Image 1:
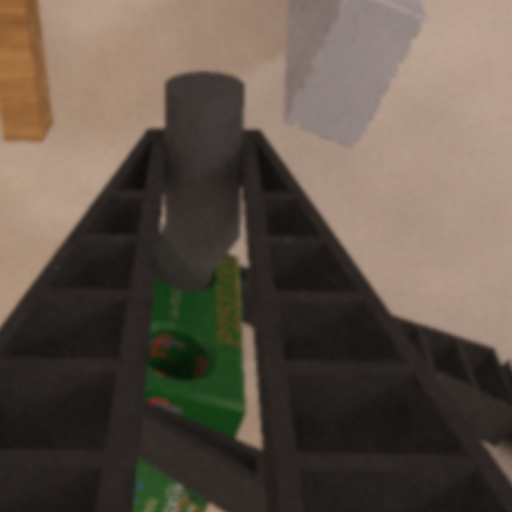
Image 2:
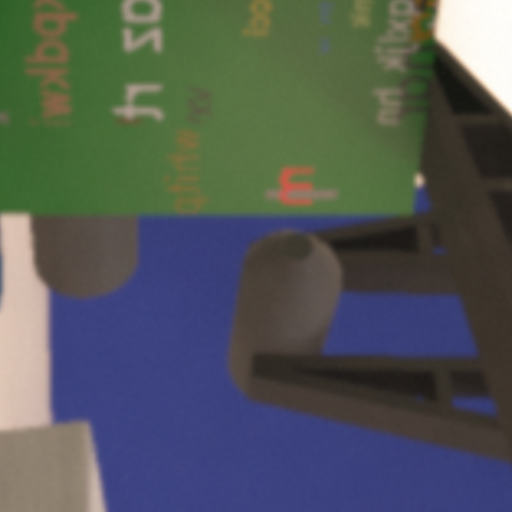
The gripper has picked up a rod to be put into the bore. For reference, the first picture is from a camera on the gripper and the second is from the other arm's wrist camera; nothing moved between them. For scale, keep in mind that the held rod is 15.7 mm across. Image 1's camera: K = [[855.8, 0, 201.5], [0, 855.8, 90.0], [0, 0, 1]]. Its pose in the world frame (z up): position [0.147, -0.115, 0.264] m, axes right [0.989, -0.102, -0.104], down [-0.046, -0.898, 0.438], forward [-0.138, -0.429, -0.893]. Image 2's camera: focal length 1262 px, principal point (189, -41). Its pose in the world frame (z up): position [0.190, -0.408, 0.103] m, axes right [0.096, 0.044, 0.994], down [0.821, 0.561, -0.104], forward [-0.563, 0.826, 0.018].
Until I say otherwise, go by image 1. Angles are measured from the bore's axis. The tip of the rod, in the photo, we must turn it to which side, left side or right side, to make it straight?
left
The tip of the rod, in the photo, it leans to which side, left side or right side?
right
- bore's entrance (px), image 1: (176, 349)
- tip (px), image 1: (202, 270)
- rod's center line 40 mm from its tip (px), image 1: (204, 95)
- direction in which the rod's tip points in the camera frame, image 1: [-0.01, 0.94, 0.35]
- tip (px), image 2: (297, 246)
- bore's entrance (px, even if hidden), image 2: (302, 136)
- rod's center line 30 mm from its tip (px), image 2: (278, 331)
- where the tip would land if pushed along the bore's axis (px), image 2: (305, 134)
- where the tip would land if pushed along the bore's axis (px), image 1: (174, 350)
